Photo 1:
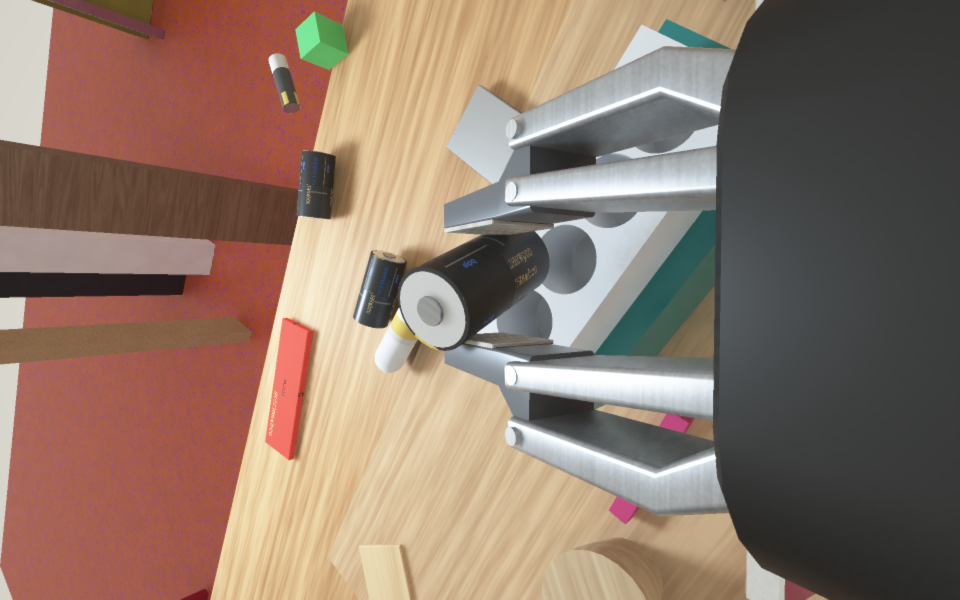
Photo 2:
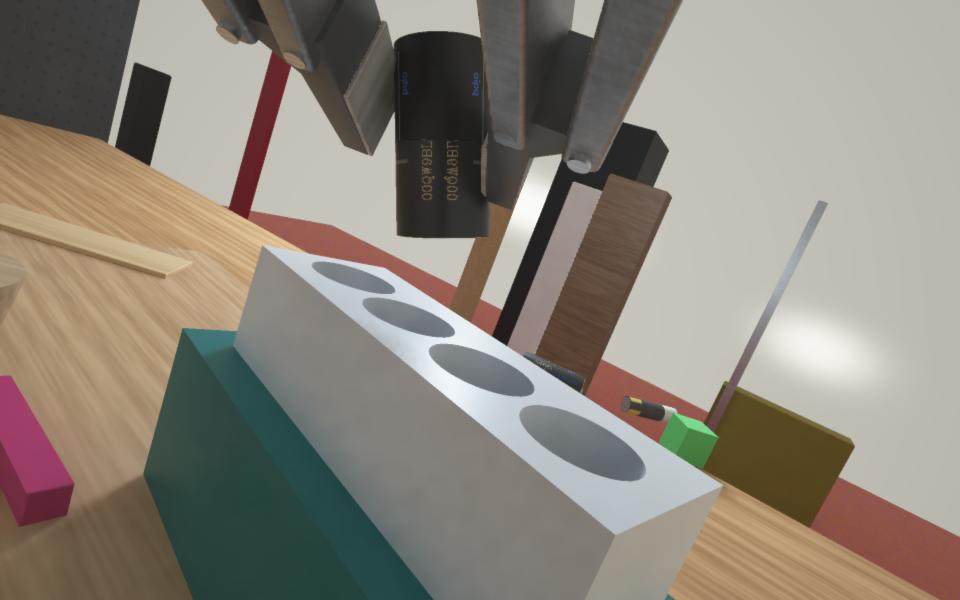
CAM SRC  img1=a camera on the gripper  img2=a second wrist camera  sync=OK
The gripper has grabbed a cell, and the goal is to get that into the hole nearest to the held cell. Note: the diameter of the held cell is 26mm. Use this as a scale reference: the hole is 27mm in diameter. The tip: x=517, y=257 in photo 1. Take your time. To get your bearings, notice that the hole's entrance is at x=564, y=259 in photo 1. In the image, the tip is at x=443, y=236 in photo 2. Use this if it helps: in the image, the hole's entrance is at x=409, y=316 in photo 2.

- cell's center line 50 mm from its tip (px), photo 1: x=431, y=310
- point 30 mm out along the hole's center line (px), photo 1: x=522, y=256
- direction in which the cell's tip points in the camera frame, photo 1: [0.54, -0.36, 0.76]
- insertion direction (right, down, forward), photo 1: [0.60, -0.02, 0.80]
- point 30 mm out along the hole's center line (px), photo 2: x=446, y=214
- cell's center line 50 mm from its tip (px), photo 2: x=443, y=46
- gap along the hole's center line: 23 mm
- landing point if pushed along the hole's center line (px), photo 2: x=415, y=312
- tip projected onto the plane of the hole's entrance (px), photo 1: x=549, y=259

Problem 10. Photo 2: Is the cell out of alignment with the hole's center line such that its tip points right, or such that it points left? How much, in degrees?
right, 20°

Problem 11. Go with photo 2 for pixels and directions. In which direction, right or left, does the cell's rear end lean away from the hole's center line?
left

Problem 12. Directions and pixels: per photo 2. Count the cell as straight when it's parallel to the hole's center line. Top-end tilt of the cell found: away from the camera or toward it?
The top end is tilted 3° away from the camera.

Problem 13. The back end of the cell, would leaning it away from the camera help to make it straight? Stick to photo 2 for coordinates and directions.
No

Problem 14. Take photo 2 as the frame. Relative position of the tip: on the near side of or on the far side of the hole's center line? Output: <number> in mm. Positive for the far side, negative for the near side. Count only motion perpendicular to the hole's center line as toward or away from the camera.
6

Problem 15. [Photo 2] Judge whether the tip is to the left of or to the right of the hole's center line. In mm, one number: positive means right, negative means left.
1

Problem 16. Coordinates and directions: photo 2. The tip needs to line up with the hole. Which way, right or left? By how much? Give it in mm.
left, 1 mm
